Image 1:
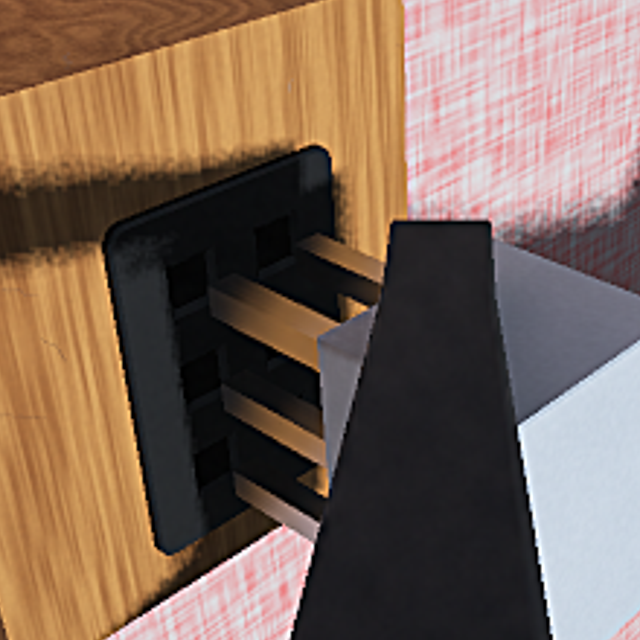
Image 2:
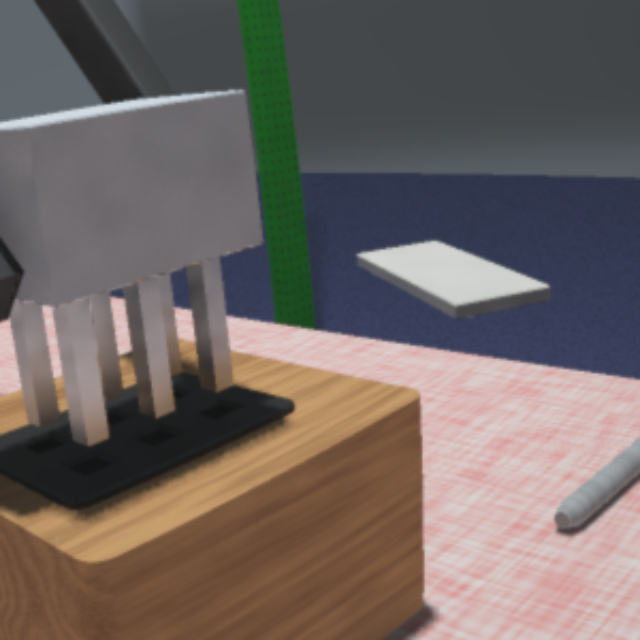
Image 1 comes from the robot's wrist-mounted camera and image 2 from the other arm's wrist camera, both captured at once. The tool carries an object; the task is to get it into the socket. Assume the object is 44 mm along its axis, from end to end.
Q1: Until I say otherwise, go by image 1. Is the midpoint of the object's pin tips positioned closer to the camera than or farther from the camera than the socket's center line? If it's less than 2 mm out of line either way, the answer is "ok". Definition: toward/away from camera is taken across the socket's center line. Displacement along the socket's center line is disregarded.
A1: ok
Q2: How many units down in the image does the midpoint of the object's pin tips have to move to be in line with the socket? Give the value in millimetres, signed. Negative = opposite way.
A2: 0.6
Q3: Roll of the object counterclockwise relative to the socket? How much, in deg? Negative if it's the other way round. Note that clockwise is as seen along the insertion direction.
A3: 0.7
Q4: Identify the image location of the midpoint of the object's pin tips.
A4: (275, 367)
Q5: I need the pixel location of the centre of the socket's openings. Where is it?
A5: (246, 357)
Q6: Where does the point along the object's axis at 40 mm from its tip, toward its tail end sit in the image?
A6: (557, 516)
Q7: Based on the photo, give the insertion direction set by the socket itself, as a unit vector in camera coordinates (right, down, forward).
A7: [-0.76, -0.39, 0.53]
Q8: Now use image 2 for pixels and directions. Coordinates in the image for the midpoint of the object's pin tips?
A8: (132, 403)
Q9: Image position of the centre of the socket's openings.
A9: (132, 425)
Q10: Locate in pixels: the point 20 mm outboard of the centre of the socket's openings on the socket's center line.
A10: (114, 299)
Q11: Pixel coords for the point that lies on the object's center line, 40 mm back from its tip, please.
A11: (94, 137)
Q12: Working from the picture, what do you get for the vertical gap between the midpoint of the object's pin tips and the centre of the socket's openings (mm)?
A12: 3.8 mm
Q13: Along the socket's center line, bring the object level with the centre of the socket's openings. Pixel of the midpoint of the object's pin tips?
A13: (135, 427)
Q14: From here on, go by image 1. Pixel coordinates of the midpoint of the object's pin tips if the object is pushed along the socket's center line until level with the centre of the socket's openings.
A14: (253, 355)
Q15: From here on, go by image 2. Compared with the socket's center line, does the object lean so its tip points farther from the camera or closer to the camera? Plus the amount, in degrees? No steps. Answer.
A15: 0.0°
